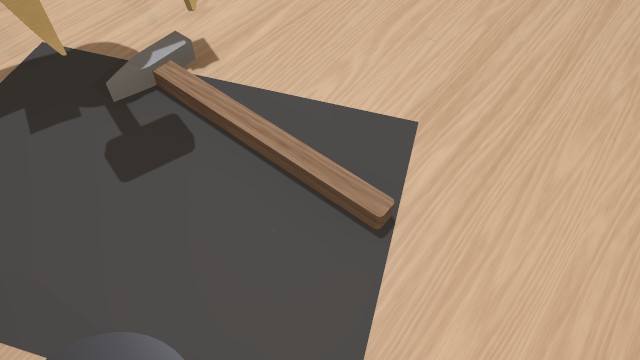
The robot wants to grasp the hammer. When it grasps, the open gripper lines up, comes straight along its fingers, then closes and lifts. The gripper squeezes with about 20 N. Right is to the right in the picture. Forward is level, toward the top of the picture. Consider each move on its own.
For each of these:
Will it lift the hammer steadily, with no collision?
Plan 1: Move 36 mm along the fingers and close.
Yes.
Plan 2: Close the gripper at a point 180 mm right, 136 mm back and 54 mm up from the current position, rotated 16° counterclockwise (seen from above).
No.
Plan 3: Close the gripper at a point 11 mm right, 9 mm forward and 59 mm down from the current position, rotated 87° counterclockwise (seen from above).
No.
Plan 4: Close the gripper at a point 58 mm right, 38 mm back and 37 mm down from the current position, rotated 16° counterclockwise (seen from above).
Yes.
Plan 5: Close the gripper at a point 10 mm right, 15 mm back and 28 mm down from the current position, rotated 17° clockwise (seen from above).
No.
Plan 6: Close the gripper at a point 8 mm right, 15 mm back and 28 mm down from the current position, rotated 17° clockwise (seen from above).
No.
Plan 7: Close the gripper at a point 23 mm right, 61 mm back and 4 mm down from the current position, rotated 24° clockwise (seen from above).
No.
